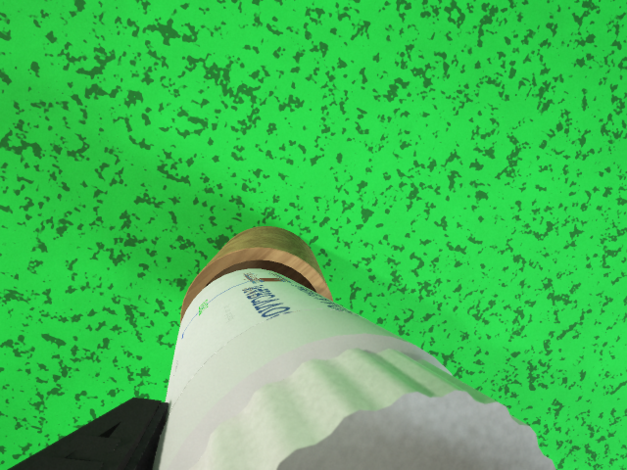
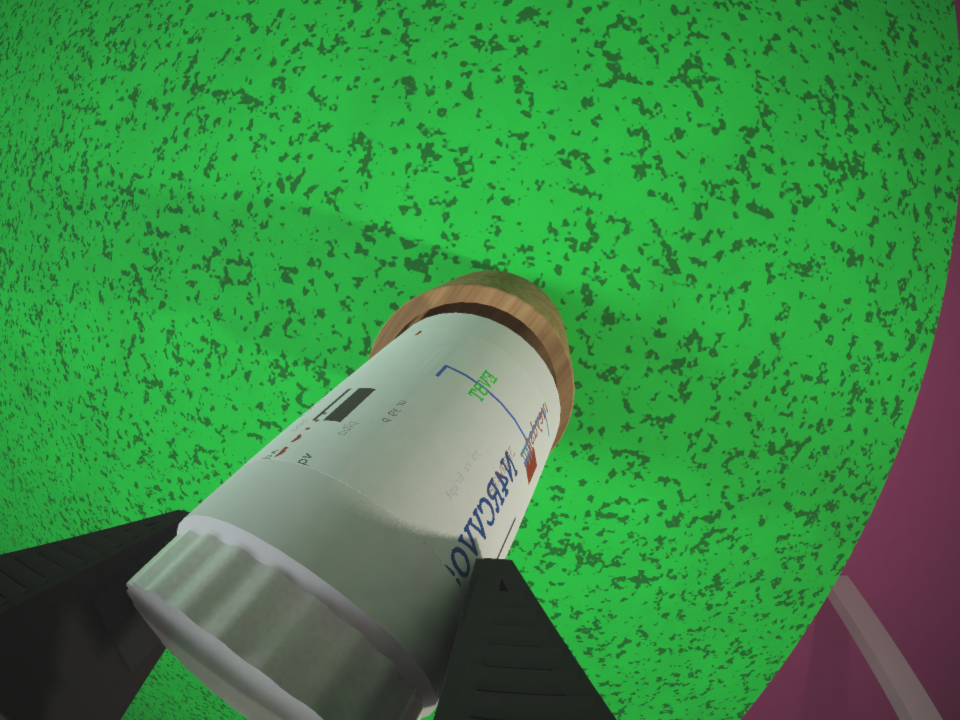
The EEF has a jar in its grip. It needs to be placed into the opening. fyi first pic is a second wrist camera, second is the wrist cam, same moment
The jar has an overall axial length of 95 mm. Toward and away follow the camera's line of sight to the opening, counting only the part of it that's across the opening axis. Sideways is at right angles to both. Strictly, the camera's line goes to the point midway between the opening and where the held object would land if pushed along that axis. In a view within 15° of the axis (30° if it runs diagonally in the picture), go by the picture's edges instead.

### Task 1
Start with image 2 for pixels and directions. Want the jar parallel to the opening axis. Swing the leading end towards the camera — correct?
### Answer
No
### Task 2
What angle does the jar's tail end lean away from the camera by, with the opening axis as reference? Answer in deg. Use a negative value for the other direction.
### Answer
16.0
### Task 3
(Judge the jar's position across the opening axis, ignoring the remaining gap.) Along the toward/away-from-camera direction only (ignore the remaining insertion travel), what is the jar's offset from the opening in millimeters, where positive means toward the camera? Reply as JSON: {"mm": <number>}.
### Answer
{"mm": 2.3}
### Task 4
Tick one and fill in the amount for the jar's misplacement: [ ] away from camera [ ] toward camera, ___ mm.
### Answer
Toward camera, 2.3 mm
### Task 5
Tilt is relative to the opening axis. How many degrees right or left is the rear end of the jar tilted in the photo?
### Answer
6.0° left.
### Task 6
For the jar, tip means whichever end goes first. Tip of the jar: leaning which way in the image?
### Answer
Right
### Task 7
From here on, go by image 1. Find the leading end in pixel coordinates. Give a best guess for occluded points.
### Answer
[250, 334]
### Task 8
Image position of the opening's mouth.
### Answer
[259, 322]
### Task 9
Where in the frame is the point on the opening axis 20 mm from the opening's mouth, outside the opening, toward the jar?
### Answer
[255, 348]
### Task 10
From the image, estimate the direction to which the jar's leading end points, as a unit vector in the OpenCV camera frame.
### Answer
[-0.35, -0.01, 0.94]
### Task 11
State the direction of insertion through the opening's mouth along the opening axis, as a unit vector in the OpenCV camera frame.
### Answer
[-0.10, -0.17, 0.98]
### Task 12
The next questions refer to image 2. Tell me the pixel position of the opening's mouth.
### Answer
[466, 391]
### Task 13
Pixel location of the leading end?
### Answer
[470, 397]
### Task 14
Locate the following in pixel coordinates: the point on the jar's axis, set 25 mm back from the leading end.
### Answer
[433, 448]
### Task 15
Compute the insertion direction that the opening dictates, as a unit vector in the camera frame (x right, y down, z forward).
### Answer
[0.14, -0.25, 0.96]
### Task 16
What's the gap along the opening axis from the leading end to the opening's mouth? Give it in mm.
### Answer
9.0 mm
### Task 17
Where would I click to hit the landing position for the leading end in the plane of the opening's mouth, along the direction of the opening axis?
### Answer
[475, 387]
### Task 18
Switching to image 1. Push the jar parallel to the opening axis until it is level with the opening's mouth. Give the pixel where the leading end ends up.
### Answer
[252, 324]
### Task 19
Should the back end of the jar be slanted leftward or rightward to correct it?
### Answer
It should be slanted leftward.
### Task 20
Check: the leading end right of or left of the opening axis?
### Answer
Left
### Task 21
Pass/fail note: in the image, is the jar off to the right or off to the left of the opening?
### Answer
Off to the left
